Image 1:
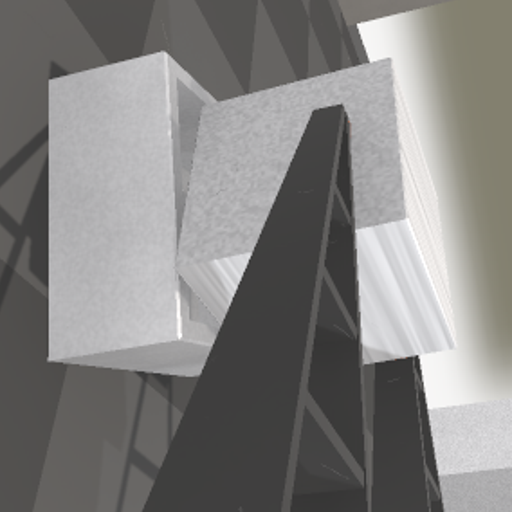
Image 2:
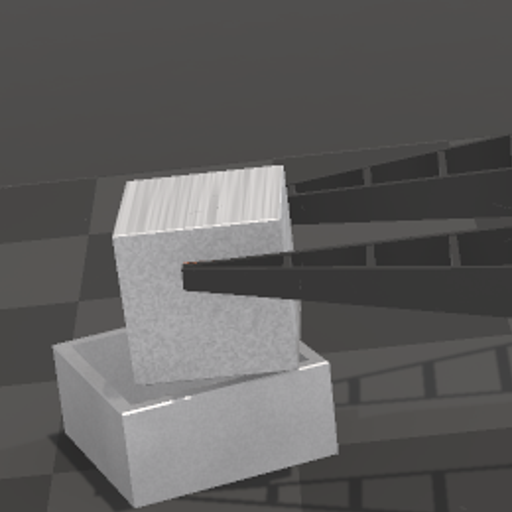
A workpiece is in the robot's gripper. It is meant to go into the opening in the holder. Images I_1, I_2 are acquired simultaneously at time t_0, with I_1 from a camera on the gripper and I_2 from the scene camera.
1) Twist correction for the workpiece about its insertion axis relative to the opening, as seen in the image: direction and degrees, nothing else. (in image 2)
counterclockwise 24°
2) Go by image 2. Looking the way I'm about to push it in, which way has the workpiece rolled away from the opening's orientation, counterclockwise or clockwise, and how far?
Clockwise, 24°.
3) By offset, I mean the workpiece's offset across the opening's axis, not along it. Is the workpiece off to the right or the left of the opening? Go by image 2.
It's off to the right.
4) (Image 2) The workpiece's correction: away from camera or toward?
Away from the camera.
